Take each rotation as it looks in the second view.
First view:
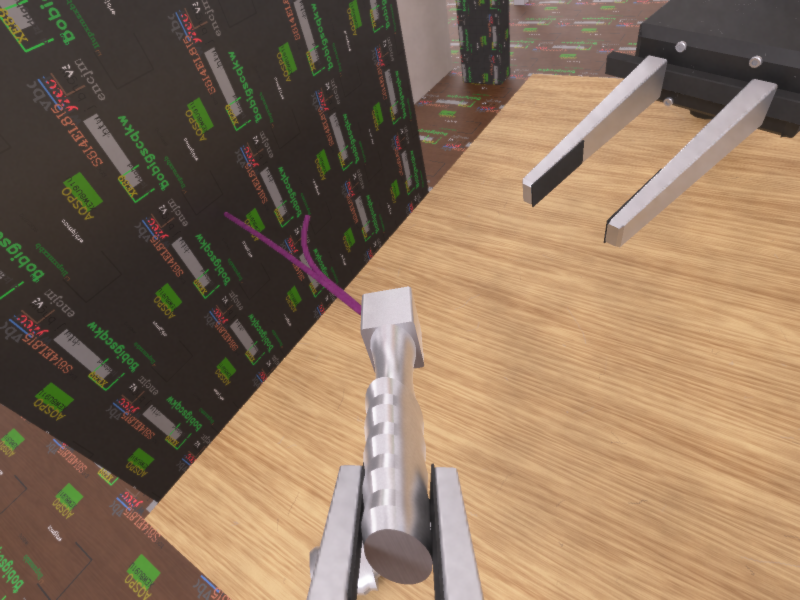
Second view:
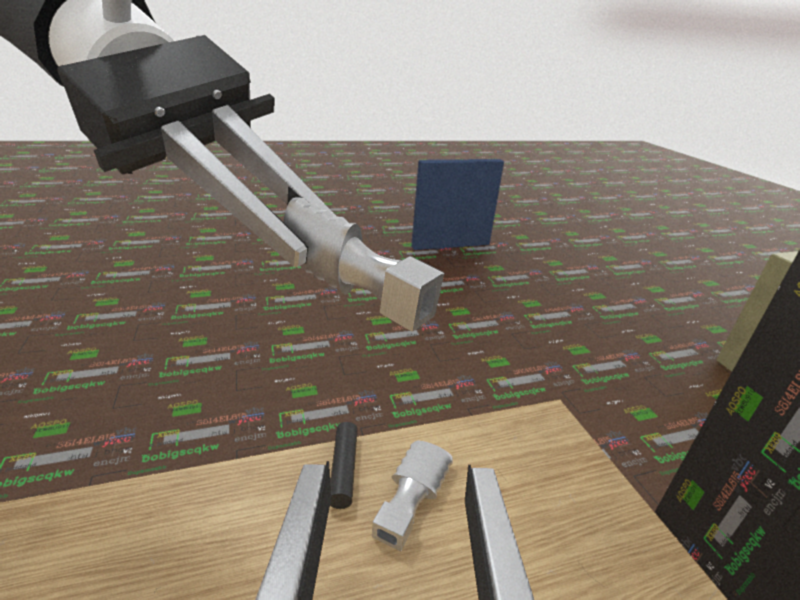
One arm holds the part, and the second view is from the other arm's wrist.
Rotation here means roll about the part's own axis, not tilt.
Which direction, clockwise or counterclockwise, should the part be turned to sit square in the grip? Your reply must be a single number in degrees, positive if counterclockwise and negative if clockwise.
12
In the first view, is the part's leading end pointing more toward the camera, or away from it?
away
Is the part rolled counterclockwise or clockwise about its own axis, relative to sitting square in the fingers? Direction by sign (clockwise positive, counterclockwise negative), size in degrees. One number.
12
